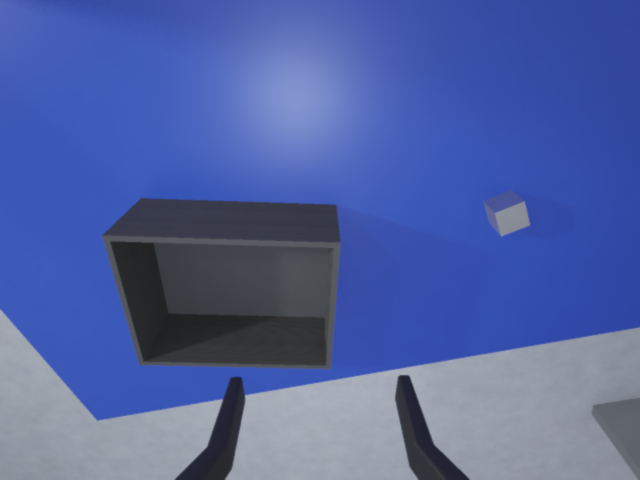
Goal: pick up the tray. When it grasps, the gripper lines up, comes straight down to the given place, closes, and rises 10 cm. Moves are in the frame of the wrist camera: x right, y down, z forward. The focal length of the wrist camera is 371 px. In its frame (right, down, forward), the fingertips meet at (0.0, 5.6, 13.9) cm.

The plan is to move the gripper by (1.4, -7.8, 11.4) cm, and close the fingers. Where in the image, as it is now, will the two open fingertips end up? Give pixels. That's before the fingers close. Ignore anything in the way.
(298, 207) and (381, 206)

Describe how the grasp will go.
The fingers miss it, and close on air.

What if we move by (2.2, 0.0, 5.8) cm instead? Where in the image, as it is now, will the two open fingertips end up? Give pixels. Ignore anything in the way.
(307, 345) and (414, 344)

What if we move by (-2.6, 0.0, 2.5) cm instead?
(197, 366) and (326, 365)
